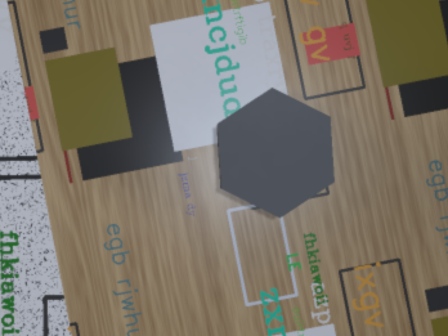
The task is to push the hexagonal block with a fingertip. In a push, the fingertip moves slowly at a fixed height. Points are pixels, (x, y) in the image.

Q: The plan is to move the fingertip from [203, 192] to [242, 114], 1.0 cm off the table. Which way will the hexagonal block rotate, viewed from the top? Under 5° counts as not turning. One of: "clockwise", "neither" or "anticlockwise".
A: clockwise
